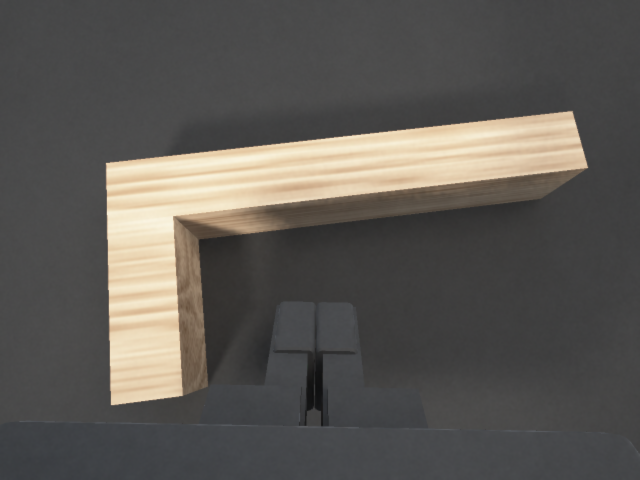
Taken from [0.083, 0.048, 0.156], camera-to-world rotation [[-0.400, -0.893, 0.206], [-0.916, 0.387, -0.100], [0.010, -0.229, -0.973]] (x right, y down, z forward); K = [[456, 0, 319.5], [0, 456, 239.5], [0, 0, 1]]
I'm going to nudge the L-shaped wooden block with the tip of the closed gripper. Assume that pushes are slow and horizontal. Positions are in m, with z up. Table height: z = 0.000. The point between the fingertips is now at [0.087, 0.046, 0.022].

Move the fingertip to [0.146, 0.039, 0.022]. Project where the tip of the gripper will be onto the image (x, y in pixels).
[261, 149]

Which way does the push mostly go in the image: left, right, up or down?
up

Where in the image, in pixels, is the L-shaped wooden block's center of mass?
[299, 214]

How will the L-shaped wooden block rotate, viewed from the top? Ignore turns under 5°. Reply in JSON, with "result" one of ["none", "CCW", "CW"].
{"result": "CW"}

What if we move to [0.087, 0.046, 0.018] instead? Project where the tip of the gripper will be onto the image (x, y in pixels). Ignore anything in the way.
[315, 331]
